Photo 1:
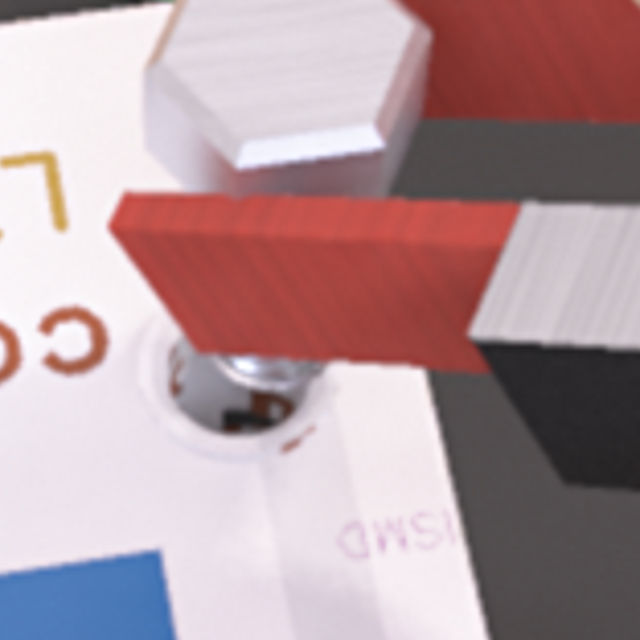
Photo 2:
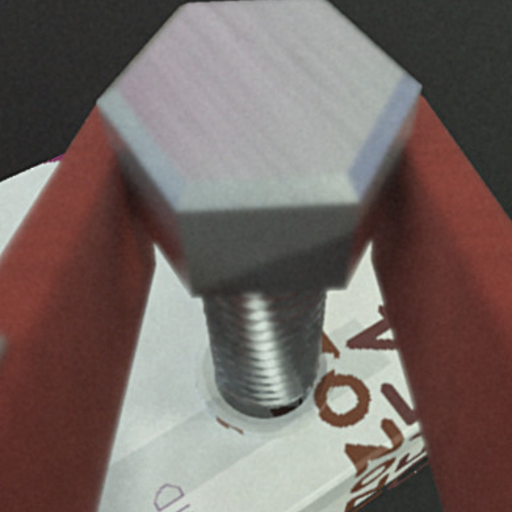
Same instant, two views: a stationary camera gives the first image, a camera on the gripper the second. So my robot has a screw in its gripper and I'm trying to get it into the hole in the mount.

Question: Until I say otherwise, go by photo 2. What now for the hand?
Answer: Shift the screw 3.8 mm to the far side. Then push it straight in.

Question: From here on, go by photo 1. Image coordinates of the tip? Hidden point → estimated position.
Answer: (272, 330)

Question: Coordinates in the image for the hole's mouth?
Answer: (239, 365)

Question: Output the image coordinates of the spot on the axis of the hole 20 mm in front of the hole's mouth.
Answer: (242, 271)

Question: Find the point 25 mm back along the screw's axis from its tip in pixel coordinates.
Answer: (279, 210)

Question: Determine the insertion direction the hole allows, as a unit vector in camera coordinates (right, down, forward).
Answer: [-0.05, 0.60, 0.80]

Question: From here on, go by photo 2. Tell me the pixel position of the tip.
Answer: (266, 359)

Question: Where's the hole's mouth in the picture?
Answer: (264, 364)

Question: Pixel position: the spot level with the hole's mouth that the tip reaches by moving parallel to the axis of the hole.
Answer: (266, 386)

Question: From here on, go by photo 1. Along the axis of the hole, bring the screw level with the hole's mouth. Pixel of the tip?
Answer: (270, 375)
